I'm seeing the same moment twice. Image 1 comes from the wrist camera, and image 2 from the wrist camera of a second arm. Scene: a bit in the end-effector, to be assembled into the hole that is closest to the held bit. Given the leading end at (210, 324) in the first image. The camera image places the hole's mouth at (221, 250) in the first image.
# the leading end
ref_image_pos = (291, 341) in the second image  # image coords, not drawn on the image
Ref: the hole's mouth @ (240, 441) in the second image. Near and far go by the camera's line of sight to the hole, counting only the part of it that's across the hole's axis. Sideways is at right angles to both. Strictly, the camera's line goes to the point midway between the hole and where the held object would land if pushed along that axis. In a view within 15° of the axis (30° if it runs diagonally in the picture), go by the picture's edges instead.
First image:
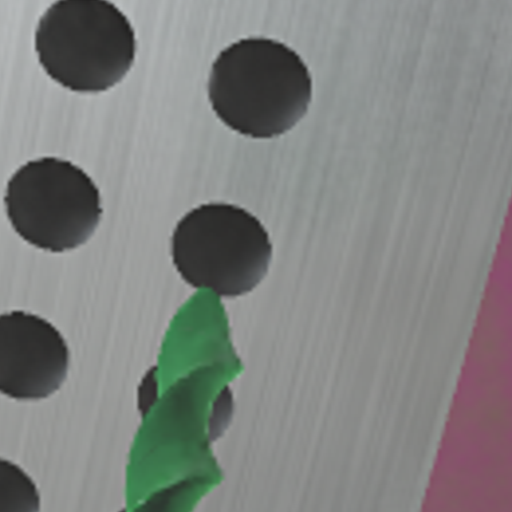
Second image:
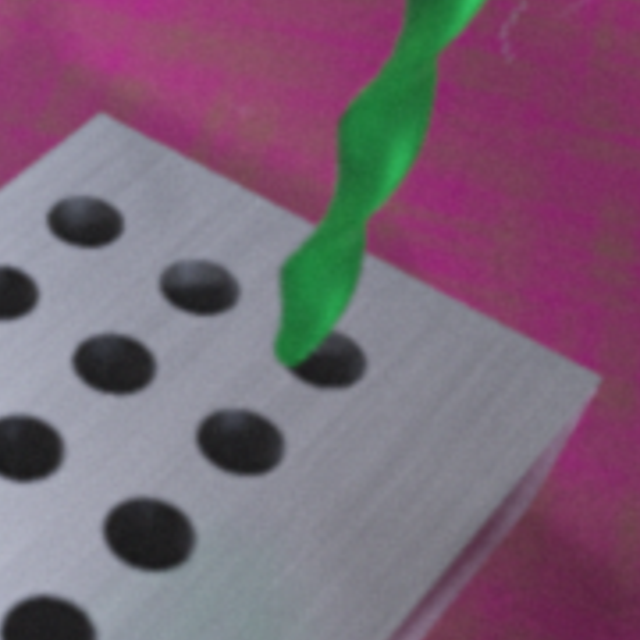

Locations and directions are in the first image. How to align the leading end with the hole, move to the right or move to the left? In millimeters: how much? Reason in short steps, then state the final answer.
Leading end at (210, 324), hole at (221, 250)
Gap along the axis ≈ 13.0 mm
Pushed straight in, it lands at (239, 251)
Its miss has a component of 17.0 px to the right
Scale that way ≈ 13.68 px/mm
Offset = 17.0 / 13.68 = 1.2 mm
Final answer: Left, 1.2 mm
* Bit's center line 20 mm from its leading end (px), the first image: (174, 470)
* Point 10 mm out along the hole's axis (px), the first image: (198, 305)
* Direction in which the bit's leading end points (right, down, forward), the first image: [0.20, -0.30, 0.93]
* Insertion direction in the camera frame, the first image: [0.26, -0.29, 0.92]
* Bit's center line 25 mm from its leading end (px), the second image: (401, 82)
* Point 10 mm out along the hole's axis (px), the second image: (266, 361)
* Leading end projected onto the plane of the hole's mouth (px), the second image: (255, 448)
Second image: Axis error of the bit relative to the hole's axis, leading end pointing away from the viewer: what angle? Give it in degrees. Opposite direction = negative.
1
